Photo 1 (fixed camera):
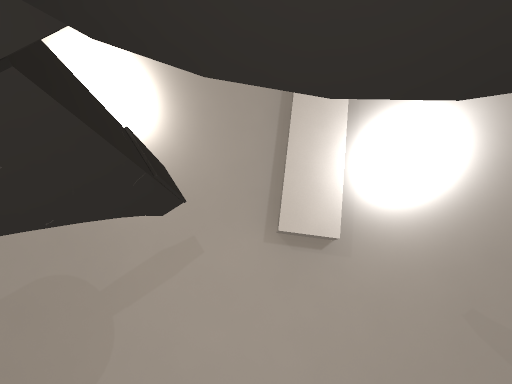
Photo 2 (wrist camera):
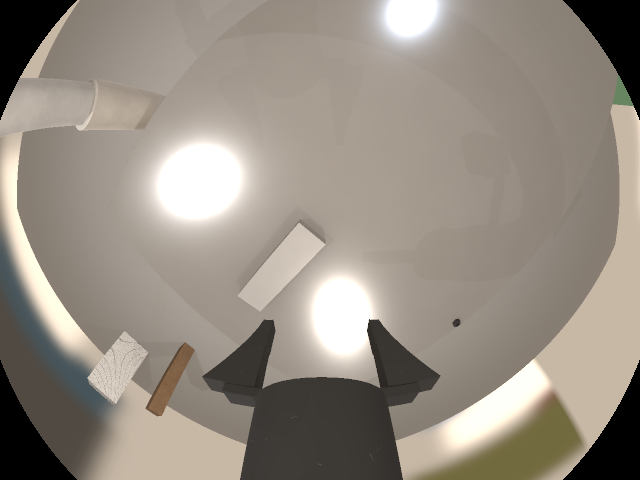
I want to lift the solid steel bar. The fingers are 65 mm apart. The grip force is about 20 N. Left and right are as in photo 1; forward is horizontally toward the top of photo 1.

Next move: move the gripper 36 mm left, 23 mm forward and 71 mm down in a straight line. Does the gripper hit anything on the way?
No.
